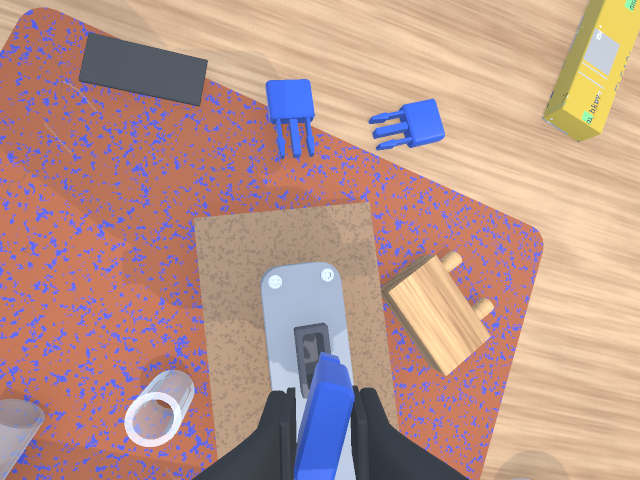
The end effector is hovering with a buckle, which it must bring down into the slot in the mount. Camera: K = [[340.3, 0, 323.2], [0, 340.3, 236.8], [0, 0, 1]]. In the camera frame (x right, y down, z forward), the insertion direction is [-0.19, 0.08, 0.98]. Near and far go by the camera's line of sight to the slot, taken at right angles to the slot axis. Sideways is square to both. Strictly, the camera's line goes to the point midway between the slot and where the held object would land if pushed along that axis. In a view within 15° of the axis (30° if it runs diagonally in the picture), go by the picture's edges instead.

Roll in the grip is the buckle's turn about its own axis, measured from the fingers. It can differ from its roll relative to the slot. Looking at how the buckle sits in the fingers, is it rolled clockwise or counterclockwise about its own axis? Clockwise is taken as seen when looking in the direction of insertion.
Clockwise
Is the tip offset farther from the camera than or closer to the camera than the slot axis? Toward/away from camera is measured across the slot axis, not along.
Farther
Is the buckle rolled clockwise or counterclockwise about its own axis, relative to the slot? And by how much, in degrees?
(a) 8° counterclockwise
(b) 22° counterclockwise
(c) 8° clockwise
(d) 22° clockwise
d
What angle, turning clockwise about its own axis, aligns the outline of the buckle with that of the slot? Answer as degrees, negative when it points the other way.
-22
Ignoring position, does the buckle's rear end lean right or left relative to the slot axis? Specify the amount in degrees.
Left, 9°
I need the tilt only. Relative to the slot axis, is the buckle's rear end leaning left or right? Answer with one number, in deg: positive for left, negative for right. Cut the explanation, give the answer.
+9
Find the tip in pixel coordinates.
(323, 378)
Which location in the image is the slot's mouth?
(315, 361)
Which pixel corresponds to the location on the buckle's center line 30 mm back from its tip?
(323, 420)
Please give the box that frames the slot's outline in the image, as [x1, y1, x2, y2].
[301, 331, 329, 392]
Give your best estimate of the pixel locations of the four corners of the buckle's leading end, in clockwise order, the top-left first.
(320, 351), (338, 356), (325, 406), (307, 401)
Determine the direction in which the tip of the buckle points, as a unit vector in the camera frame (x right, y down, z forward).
[-0.01, 0.08, 1.00]
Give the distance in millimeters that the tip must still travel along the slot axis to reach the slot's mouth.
11 mm
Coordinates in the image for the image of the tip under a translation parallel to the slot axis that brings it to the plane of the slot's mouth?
(317, 369)
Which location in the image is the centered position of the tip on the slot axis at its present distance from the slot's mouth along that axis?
(321, 370)
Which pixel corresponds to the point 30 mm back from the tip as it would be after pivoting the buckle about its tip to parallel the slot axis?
(346, 419)
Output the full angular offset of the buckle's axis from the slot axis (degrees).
11°
